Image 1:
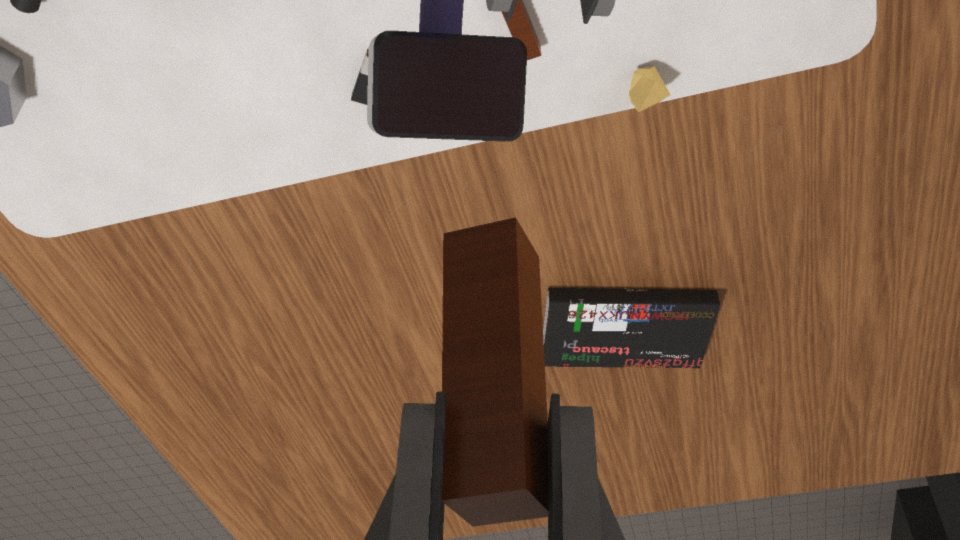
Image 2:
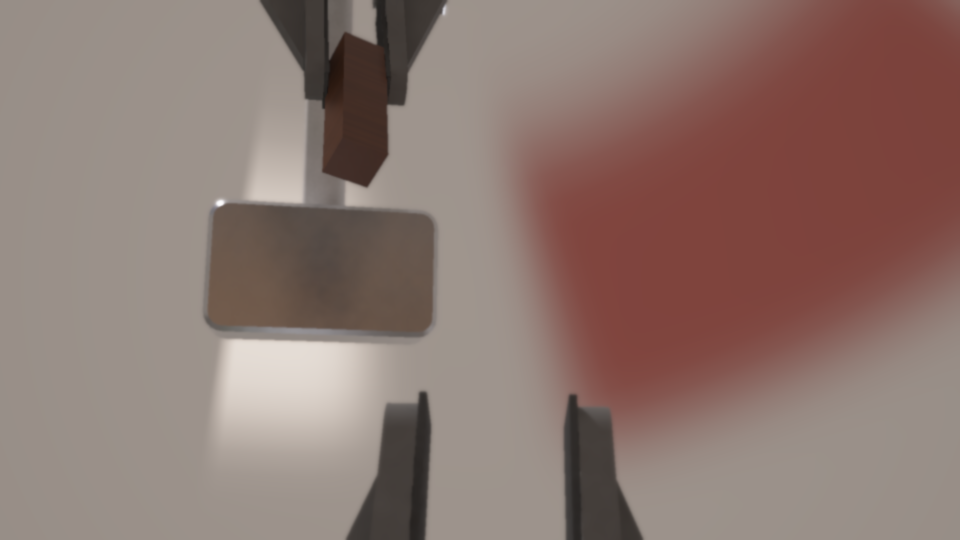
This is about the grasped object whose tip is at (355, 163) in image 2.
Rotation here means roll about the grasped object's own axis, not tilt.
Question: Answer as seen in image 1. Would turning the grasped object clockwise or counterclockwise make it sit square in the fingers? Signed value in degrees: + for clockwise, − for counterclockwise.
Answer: 20

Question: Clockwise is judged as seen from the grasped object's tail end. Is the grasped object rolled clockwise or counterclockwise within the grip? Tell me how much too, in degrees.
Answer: counterclockwise, 20°

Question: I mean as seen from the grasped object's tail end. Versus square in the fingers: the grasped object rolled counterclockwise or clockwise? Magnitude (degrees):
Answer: counterclockwise, 20°

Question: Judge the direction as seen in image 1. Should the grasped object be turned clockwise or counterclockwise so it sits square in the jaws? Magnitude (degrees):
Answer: clockwise, 20°
